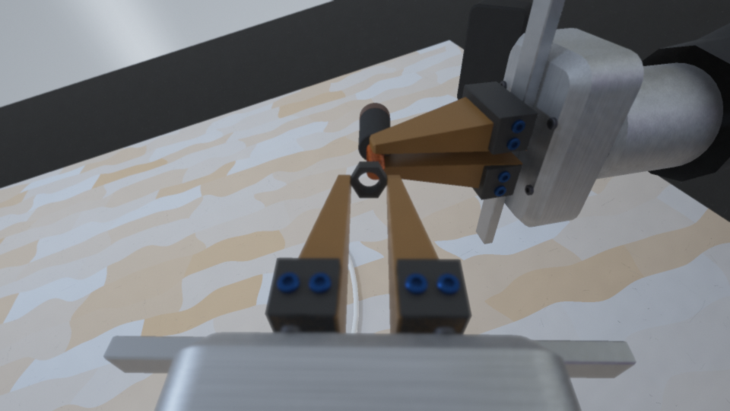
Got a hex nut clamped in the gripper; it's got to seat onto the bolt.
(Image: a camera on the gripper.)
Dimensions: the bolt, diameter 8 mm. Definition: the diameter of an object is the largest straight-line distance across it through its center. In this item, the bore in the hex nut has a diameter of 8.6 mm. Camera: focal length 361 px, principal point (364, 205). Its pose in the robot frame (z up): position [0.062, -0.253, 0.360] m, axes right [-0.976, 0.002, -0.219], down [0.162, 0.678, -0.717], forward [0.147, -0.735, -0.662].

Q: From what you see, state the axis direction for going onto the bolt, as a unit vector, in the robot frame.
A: [-0.01, -1.00, -0.05]
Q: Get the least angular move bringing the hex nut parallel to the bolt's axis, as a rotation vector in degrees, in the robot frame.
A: [-13, 0, -3]
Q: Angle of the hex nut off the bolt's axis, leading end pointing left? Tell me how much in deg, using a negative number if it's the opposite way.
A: 0
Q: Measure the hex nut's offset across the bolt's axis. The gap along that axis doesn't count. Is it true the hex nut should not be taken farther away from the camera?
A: No
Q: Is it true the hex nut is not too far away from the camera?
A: Yes
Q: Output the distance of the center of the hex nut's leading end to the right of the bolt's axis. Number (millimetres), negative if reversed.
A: -2.7
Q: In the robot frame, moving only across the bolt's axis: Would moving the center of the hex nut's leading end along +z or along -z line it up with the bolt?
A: -z
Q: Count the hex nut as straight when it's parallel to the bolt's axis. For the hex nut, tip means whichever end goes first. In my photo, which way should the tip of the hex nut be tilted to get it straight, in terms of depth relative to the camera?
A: Toward the camera
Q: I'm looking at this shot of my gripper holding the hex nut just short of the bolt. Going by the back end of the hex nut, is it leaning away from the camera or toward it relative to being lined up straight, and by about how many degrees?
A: Toward the camera, 13°
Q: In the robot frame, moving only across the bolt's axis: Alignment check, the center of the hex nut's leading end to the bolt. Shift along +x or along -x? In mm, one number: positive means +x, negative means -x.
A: -2.0
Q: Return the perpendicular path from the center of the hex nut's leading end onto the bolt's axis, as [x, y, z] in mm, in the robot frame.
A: [-2.0, 0.2, -3.7]
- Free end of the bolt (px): (375, 173)
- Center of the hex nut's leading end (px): (368, 176)
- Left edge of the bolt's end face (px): (366, 173)
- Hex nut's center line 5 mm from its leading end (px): (368, 181)
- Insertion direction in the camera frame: [0.01, -0.64, 0.77]
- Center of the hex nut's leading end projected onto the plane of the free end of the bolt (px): (369, 166)
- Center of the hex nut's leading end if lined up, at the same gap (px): (375, 182)
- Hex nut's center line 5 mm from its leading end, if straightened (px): (368, 183)
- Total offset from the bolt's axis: 4.2 mm
